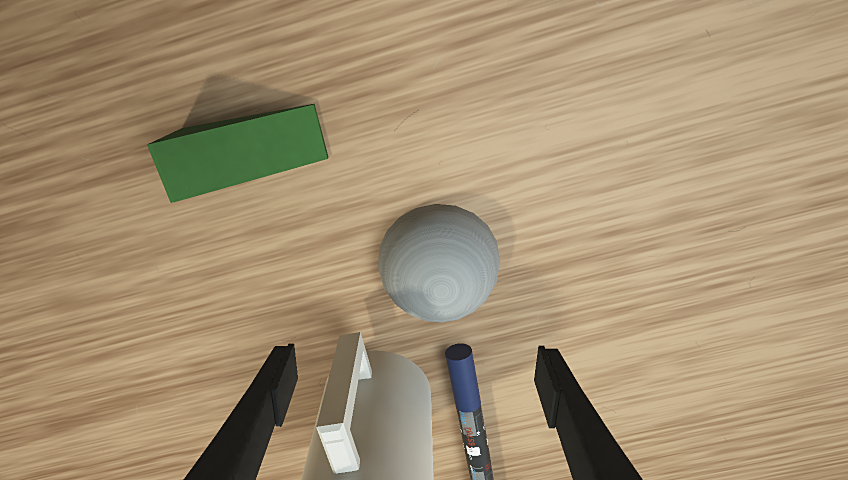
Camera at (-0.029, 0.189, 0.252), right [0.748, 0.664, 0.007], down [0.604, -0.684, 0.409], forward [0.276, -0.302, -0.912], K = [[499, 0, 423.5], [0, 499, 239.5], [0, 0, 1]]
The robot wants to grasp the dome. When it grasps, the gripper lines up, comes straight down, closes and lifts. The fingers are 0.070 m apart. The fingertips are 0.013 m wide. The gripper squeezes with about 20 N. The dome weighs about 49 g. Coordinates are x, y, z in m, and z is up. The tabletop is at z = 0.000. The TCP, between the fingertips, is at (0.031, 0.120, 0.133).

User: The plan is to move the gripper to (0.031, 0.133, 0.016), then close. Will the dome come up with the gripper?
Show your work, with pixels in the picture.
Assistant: Open fingertips: (366, 195) and (507, 197)
Their height above the table: 0.016 m
Way in: clear.
Between the pads: nothing. They close 0.007 m to the side of it.
Answer: No

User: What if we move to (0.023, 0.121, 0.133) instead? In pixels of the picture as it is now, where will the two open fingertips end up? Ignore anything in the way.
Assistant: (276, 341) and (520, 343)

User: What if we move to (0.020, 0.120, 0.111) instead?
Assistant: (284, 300) and (498, 302)
